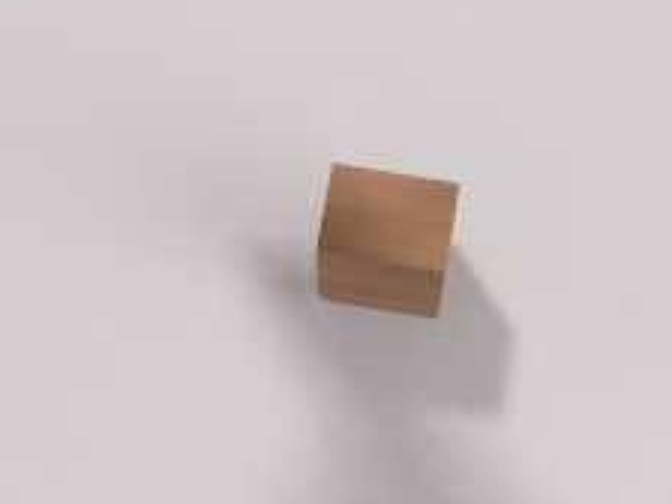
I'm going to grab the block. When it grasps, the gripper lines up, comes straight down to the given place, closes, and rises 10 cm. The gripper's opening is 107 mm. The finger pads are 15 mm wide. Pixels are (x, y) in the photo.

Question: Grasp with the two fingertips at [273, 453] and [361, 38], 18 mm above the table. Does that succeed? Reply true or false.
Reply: true
